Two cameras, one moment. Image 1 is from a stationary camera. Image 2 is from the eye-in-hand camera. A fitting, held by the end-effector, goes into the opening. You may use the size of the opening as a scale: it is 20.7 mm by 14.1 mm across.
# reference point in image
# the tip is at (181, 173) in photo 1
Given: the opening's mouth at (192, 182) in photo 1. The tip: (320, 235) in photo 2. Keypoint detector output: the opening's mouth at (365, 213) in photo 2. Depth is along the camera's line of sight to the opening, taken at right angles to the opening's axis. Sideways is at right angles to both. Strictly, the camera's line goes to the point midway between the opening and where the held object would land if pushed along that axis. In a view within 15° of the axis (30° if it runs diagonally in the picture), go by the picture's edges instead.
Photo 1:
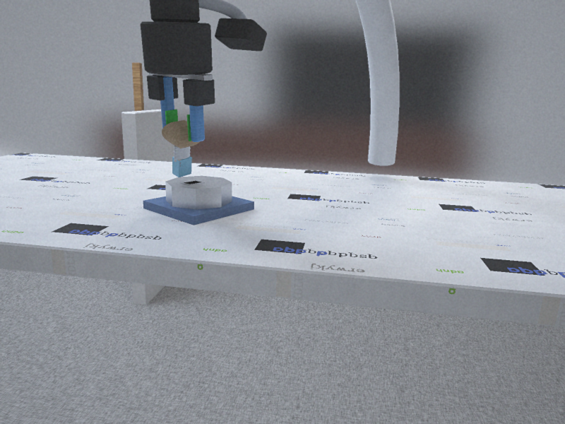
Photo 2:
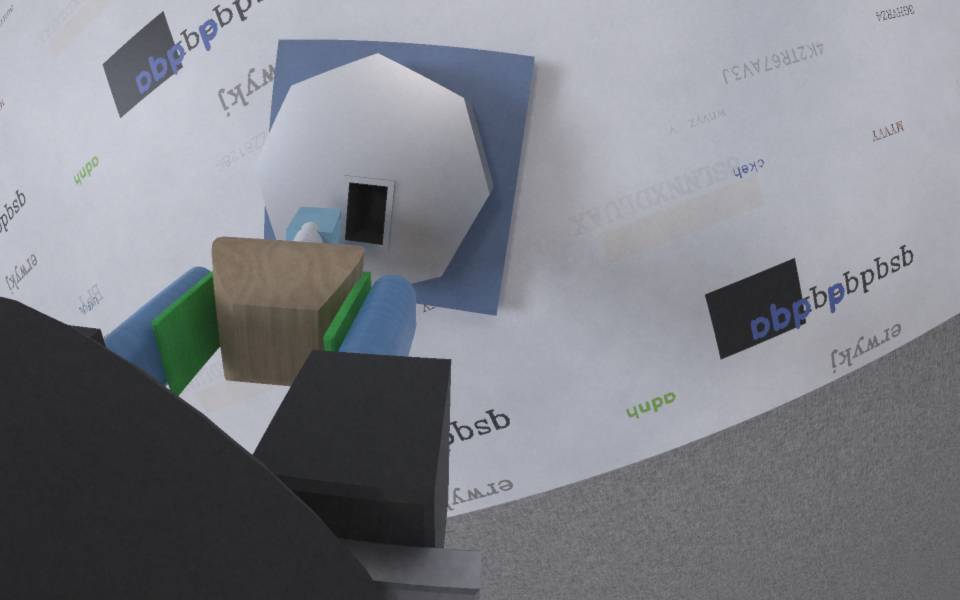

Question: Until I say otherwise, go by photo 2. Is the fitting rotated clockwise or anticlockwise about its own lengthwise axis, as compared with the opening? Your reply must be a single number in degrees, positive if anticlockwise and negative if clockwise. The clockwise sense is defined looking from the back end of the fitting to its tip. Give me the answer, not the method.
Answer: -1

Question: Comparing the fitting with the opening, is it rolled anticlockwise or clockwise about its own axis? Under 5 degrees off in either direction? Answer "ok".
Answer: ok

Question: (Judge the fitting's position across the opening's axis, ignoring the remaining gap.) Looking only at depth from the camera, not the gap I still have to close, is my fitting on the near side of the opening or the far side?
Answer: It's on the far side.

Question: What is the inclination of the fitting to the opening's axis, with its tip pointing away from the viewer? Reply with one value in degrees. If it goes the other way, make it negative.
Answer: 7

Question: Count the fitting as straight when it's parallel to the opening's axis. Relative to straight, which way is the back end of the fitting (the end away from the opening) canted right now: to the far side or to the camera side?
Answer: Camera side

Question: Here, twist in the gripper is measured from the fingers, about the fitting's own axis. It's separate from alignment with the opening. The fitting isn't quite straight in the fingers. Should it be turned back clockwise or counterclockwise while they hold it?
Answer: It should be turned back counterclockwise, 6 degrees.

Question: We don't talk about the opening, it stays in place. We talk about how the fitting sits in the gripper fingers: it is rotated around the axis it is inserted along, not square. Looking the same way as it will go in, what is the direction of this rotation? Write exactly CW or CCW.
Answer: CW
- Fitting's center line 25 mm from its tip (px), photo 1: (182, 156)
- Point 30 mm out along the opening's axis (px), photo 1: (192, 159)
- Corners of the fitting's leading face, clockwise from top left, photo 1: (172, 173), (184, 170), (191, 174), (178, 177)
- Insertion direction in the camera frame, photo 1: [-0.03, 0.96, 0.27]
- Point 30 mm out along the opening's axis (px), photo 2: (335, 229)
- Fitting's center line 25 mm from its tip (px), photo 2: (307, 265)
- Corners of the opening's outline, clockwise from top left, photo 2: (349, 182), (388, 186), (382, 245), (344, 240)
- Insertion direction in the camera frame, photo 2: [0.08, -0.32, 0.95]
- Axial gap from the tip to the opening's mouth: 10.3 mm
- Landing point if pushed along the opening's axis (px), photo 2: (330, 229)
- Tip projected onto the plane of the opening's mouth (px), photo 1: (182, 181)

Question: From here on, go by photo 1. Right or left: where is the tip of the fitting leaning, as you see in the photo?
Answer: left

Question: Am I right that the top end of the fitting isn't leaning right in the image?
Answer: No

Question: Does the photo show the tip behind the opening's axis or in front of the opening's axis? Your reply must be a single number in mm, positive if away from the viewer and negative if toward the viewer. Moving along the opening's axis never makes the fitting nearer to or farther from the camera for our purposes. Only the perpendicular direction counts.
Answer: 5.5

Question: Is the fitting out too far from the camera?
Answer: Yes
